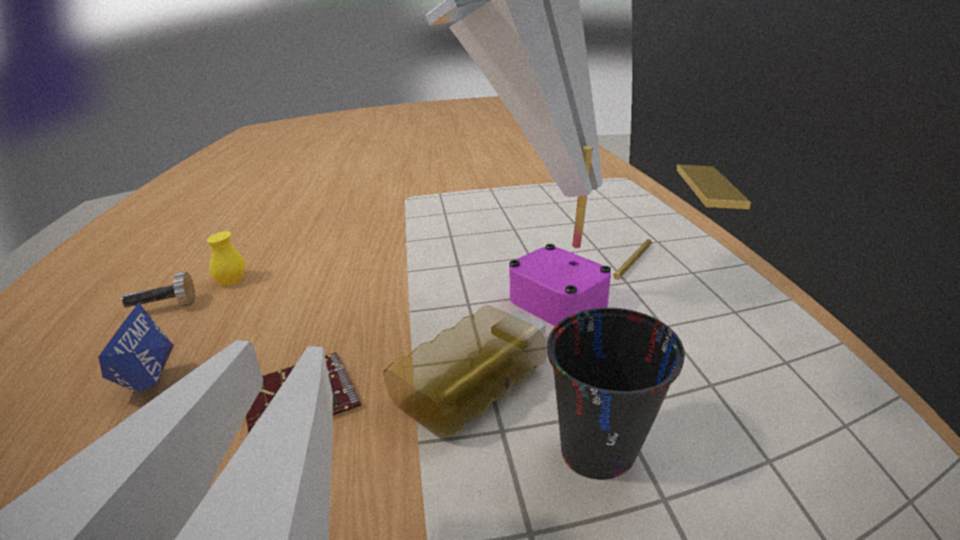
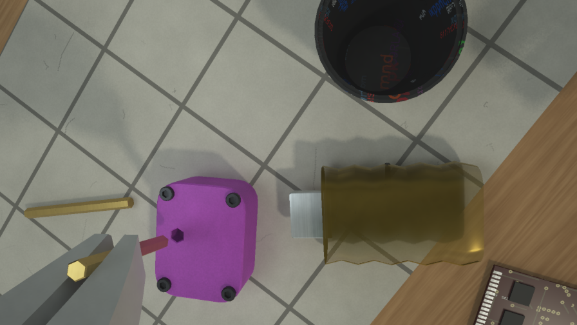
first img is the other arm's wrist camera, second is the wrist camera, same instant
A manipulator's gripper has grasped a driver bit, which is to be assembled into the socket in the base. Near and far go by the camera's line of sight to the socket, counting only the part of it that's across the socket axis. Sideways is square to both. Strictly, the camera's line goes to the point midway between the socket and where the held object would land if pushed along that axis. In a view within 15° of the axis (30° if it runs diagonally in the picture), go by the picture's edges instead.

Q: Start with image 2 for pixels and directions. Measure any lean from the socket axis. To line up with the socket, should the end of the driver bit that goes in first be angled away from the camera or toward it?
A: toward
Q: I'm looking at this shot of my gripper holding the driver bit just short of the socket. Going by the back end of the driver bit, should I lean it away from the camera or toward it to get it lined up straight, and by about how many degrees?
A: Away from the camera, 12°
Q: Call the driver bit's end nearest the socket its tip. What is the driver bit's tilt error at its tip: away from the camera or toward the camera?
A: The tip is off by 12° away from the camera.
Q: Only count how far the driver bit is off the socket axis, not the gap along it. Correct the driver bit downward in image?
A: Yes
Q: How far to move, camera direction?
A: 1 mm toward the camera.
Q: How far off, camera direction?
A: 1 mm too far from the camera.
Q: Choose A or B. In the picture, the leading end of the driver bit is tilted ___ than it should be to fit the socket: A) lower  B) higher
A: A
